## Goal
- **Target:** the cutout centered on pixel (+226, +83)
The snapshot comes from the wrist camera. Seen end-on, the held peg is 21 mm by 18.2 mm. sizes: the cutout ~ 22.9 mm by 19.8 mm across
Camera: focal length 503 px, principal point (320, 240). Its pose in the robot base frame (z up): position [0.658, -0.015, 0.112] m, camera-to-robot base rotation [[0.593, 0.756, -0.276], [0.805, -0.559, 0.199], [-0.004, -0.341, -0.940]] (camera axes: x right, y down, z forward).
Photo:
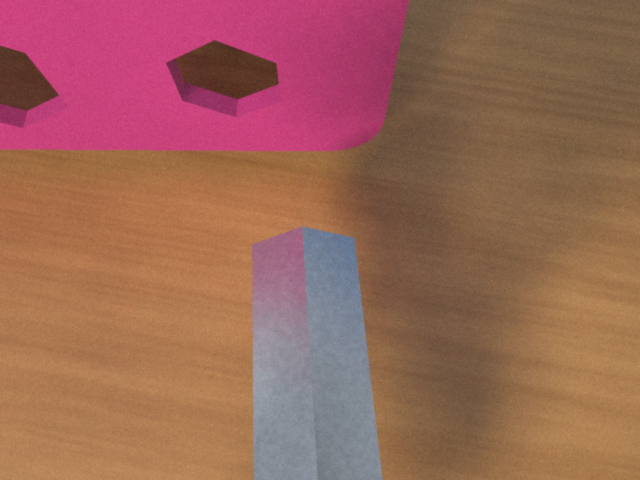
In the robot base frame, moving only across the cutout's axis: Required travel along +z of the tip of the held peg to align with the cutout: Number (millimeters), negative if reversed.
+9.7
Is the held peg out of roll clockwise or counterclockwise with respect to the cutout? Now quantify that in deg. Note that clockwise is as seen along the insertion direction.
0 deg
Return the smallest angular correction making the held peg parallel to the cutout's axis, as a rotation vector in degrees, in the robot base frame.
[5, 7, -5]
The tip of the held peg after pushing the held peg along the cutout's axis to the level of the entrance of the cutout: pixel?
(307, 113)
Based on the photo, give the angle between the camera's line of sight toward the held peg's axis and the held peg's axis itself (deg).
63
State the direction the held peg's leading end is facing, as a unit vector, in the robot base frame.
[-0.84, 0.53, -0.15]
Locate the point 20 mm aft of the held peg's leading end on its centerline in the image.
(310, 360)
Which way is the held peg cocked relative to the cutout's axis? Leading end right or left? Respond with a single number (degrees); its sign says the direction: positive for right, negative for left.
-3
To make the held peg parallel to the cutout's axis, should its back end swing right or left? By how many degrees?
3 deg left
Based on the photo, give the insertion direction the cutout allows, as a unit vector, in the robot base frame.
[-0.80, 0.60, 0.00]
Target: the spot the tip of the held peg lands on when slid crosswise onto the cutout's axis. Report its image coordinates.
(213, 235)
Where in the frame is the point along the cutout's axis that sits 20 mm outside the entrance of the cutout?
(218, 177)
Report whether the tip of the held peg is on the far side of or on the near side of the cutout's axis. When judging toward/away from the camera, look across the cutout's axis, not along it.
far side
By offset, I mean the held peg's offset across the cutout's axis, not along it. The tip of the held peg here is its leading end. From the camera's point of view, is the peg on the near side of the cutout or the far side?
The far side.
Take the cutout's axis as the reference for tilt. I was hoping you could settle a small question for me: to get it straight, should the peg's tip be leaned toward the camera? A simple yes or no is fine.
Yes
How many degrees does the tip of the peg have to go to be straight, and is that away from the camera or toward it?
9°, toward the camera
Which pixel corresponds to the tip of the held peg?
(304, 254)
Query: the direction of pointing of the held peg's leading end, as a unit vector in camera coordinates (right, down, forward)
[-0.07, -0.88, 0.47]
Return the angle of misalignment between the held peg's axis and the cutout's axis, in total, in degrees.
10
